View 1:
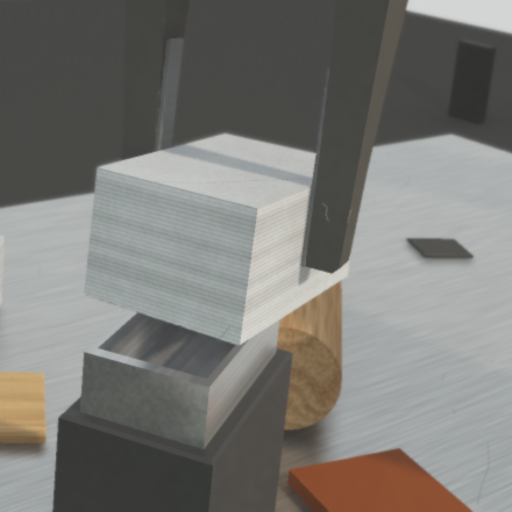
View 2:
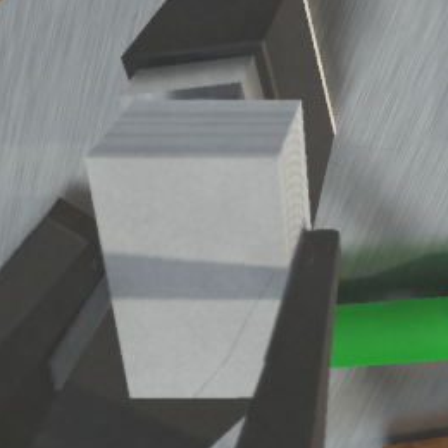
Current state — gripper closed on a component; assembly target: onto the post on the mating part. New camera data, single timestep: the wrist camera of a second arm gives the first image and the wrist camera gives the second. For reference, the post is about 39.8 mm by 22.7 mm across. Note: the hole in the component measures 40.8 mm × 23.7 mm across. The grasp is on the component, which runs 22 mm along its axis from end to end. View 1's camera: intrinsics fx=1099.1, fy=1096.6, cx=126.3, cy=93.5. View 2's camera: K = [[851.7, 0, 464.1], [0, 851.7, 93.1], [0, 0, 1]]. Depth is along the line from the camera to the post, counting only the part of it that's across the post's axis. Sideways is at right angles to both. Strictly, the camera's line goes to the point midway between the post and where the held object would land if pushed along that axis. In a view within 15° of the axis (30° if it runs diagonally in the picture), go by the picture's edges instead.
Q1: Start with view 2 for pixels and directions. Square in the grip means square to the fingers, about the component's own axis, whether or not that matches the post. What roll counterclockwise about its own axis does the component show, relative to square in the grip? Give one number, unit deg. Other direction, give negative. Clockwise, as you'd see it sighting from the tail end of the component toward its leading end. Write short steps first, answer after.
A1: Across its leading end, its midline runs from (152, 214) to (310, 213)
Square in the fingers, that would run from (153, 215) to (310, 212)
So it's rolled about 1° clockwise
Answer: -1
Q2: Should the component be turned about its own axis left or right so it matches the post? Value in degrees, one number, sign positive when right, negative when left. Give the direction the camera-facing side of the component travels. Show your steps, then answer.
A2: Across its leading end, its midline runs from (152, 214) to (310, 213)
Matched to the post, that would run from (154, 223) to (308, 204)
So it's rolled about 8° right
Answer: -8
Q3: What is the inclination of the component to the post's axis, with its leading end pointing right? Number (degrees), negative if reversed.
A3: 2
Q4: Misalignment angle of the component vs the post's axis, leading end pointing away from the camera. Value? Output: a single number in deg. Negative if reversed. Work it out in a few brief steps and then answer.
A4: Leading end at (231, 214)
20 mm back along its center line: (202, 279)
If it were straight, that would be at (204, 287)
The difference has a component of 6.6 px toward the camera
At about 4.81 px/mm, that's 6.6 / 4.81 = 1.4 mm
Its tail end leans asin(1.4 / 20) = 4° that way, so its leading end points away from the camera
Answer: 4
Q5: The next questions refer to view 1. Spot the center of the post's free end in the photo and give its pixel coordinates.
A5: (189, 324)
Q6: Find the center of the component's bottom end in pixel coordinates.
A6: (223, 285)
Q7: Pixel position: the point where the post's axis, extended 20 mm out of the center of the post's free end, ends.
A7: (198, 220)
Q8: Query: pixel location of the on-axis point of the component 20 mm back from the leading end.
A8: (237, 175)
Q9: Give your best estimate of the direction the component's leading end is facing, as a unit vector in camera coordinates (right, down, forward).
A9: [-0.11, 0.98, 0.17]
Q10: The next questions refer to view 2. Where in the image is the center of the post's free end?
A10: (208, 180)
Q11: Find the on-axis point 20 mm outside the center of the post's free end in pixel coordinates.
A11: (179, 245)
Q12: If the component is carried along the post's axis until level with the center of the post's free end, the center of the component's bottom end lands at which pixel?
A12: (242, 184)
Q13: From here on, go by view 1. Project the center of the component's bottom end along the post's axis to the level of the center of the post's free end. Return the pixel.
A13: (218, 336)
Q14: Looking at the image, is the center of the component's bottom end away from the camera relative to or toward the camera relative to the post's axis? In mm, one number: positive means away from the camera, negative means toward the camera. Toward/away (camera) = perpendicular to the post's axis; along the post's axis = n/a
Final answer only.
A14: -3.7
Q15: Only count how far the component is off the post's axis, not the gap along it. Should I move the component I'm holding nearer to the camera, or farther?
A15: I should move it farther.
